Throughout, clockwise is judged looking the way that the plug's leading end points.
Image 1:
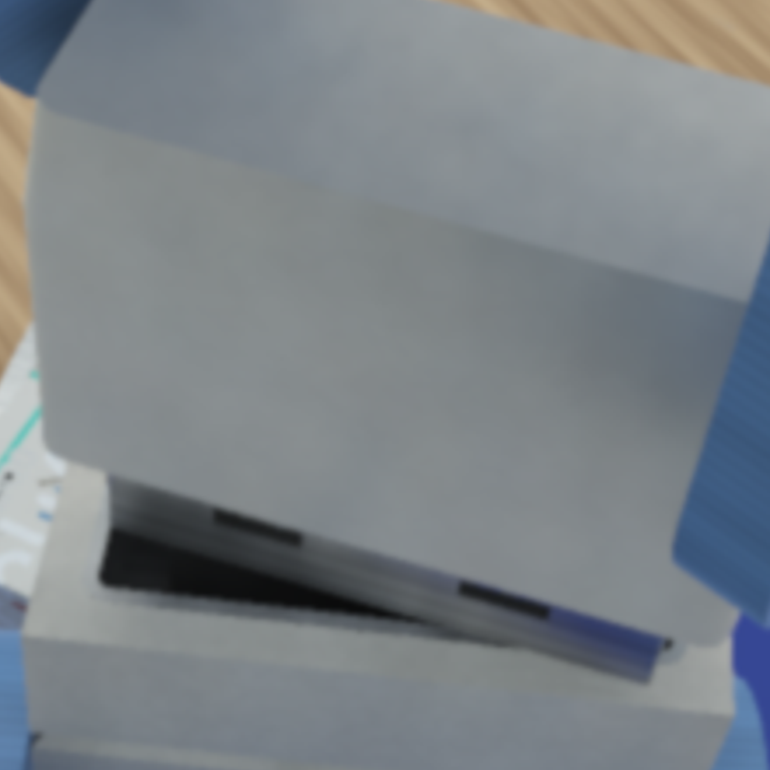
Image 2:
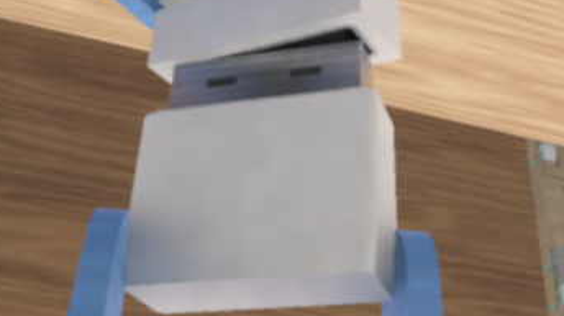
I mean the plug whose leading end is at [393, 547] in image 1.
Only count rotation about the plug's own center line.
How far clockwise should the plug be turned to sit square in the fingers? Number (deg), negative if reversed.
23
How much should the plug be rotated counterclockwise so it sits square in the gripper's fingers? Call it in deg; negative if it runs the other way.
-23
